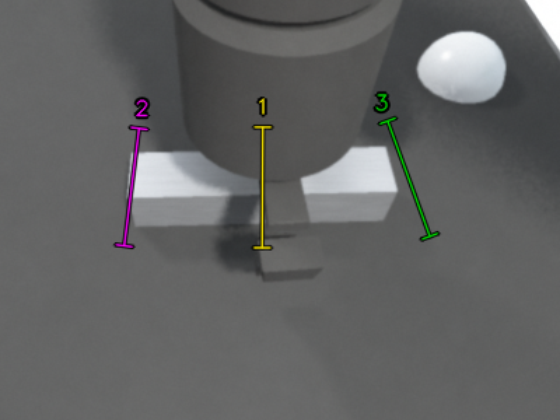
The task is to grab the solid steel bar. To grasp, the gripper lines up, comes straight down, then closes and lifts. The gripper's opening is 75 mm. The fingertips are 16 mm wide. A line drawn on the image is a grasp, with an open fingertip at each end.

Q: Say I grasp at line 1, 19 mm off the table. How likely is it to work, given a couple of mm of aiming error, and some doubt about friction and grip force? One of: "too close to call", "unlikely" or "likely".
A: likely
